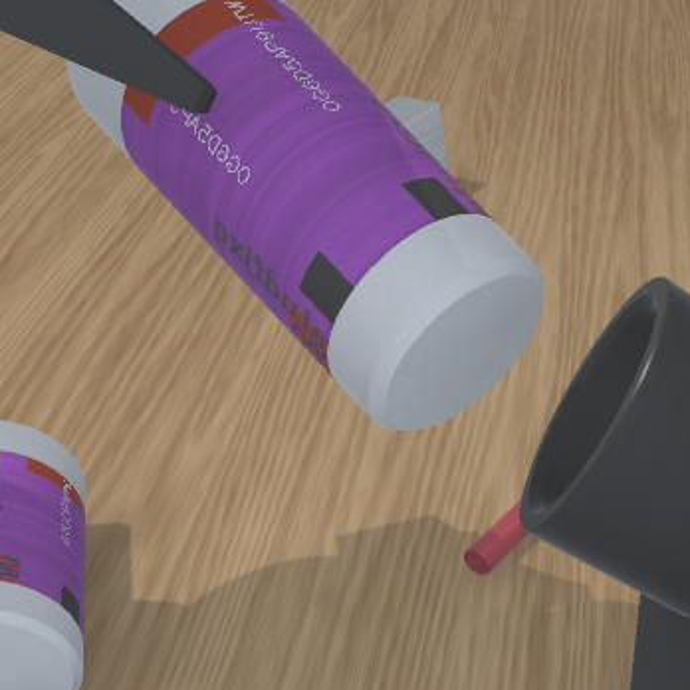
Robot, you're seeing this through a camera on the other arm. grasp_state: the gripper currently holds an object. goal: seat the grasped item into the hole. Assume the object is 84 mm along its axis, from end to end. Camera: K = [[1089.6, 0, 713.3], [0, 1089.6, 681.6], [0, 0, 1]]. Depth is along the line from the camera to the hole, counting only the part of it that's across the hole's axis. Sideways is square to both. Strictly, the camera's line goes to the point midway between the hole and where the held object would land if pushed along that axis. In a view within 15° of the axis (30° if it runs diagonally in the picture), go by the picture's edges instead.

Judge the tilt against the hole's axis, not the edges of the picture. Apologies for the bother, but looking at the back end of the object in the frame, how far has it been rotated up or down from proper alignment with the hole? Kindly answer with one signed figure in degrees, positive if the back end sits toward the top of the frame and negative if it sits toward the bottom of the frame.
+15°
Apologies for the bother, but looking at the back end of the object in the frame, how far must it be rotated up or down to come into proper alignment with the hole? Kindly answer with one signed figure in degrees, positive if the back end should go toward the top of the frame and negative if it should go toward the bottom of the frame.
-15°
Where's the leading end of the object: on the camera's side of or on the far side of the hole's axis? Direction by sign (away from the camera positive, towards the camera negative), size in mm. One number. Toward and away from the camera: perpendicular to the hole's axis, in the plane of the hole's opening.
+1.8
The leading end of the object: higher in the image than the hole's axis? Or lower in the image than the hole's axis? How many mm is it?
3.9 mm lower
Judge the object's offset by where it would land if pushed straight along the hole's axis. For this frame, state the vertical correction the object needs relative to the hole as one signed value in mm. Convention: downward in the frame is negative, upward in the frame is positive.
+3.9 mm
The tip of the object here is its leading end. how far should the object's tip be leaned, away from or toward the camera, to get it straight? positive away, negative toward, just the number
+31°
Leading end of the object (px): (466, 356)
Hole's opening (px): (589, 404)
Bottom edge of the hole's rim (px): (534, 503)
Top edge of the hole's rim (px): (645, 301)
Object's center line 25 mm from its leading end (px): (374, 258)
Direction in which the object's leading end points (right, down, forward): [0.68, 0.73, -0.07]
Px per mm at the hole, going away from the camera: 1.1
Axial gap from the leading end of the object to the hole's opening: 23.1 mm
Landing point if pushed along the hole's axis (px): (577, 421)
